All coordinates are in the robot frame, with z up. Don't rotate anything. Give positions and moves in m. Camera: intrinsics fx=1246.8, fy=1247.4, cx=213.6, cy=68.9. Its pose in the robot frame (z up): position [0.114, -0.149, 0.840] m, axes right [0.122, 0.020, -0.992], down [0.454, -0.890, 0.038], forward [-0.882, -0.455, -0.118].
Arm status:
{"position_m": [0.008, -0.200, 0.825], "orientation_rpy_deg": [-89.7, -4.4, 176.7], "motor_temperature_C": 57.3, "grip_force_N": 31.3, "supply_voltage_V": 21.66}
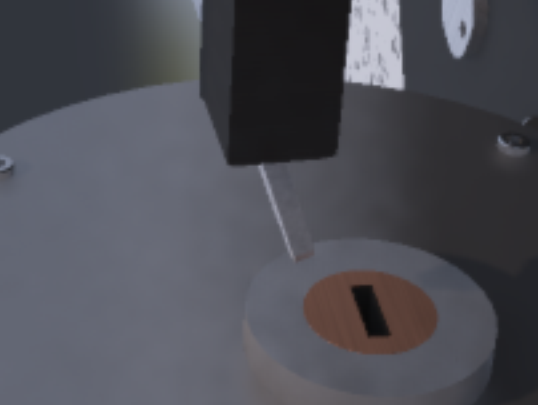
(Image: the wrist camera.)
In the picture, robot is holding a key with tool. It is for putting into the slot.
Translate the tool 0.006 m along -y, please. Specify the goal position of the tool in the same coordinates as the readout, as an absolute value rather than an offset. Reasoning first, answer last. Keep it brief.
Now at [0.008, -0.200, 0.825]
Move by [0.000, -0.006, 0.000]
x: 0.008 + 0.000 = 0.008
y: -0.200 - 0.006 = -0.206
z: 0.825 + 0.000 = 0.825
Answer: [0.008, -0.206, 0.825]
